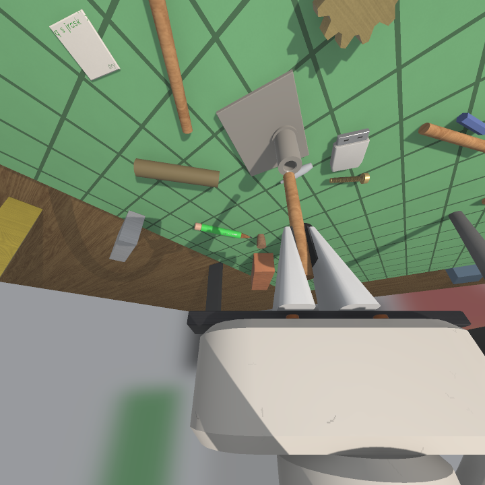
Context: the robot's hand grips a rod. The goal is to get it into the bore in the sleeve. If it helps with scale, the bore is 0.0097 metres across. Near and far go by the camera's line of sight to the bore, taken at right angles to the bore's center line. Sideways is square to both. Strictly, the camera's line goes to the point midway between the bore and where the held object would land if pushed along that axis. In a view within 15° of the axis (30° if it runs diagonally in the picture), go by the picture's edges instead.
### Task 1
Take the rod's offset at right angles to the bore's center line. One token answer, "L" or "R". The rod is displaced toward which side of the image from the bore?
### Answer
L

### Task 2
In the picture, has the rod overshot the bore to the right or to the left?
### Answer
It has overshot to the left.
